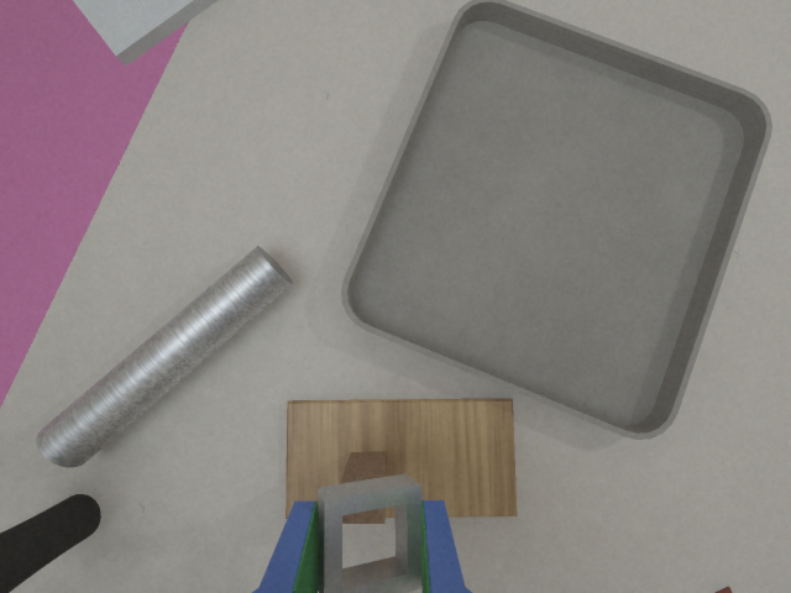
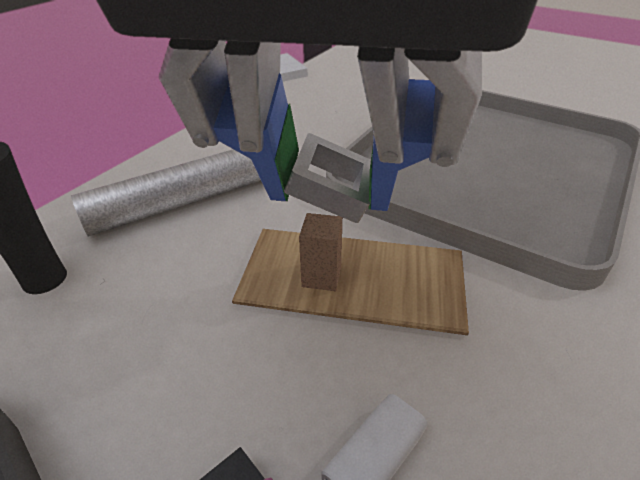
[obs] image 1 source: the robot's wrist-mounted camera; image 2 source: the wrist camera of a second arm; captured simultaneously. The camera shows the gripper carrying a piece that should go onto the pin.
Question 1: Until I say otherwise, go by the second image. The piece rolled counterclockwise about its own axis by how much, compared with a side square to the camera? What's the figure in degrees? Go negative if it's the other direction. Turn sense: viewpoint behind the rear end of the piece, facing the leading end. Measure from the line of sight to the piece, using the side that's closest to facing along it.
5.6
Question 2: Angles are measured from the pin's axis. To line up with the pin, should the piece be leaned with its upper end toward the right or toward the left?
Its upper end should be leaned toward the left.
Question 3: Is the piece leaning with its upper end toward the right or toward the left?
Its upper end is leaning toward the right.
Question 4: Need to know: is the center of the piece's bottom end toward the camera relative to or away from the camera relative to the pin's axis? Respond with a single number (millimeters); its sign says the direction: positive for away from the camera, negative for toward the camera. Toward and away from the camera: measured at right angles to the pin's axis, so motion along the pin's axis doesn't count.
-0.3
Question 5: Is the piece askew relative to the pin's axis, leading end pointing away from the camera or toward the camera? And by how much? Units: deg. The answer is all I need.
away, 2.7°
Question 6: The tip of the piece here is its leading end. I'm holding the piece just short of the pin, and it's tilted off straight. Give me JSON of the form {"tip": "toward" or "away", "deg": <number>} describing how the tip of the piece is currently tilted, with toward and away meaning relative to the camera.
{"tip": "away", "deg": 2.7}
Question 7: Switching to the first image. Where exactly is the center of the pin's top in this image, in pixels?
(363, 501)
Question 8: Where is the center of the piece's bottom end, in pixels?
(365, 529)
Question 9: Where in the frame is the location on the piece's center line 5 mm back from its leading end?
(370, 537)
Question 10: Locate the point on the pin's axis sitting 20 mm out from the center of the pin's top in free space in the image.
(357, 531)
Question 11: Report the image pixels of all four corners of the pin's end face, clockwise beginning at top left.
(341, 478), (384, 478), (385, 523), (341, 524)
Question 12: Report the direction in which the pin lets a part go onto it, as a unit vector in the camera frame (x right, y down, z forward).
[0.00, 0.09, 1.00]
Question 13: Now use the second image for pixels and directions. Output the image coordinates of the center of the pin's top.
(321, 226)
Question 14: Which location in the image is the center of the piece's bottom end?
(327, 186)
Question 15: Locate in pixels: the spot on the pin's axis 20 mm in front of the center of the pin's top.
(321, 184)
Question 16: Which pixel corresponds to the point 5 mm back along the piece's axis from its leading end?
(332, 176)
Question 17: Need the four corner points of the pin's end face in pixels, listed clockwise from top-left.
(306, 212), (342, 216), (337, 240), (298, 236)
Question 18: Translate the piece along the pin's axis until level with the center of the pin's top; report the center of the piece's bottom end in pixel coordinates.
(327, 226)
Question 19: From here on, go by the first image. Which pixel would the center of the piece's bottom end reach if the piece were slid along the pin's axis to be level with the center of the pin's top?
(370, 500)
